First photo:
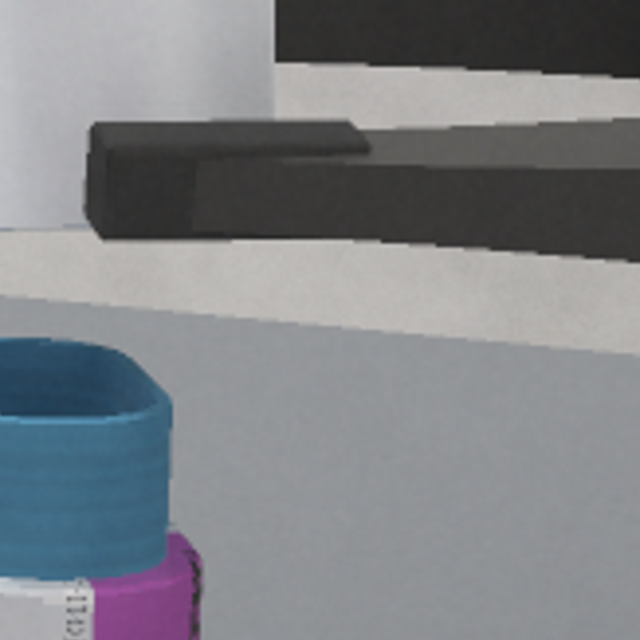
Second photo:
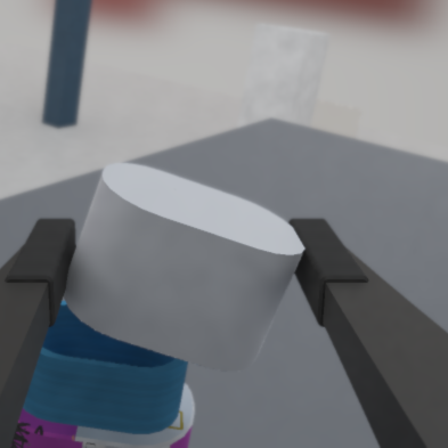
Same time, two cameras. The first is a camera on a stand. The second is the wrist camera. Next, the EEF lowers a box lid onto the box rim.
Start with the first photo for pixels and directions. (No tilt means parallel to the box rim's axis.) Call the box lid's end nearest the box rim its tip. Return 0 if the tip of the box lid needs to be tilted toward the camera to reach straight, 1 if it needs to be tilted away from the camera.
1
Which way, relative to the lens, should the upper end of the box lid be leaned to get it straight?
Toward the lens
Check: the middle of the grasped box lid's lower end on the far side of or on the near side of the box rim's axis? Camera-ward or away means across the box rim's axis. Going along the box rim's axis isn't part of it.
Far side
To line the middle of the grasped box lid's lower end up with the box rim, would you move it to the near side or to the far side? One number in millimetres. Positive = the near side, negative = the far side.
13.3
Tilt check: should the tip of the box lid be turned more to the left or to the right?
left
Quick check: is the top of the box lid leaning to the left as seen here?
Yes.
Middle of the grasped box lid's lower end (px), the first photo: (122, 227)
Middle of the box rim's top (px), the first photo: (37, 378)
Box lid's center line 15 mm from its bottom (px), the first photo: (119, 88)
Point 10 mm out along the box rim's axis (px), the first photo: (39, 286)
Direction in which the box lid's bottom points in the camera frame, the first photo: [0.02, 1.00, 0.09]
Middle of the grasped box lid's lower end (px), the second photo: (160, 314)
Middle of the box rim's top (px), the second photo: (107, 333)
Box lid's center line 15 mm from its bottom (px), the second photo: (184, 254)
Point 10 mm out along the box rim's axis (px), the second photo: (113, 296)
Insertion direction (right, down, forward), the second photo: [-0.15, 0.97, 0.21]
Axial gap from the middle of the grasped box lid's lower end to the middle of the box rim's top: 14.0 mm
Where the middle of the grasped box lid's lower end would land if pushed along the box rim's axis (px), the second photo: (151, 370)
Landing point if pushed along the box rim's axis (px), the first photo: (117, 353)
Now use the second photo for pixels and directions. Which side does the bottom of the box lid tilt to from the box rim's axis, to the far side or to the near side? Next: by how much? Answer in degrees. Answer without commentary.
1° to the near side
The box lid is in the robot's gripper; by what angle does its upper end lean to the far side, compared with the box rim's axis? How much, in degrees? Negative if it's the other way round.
1
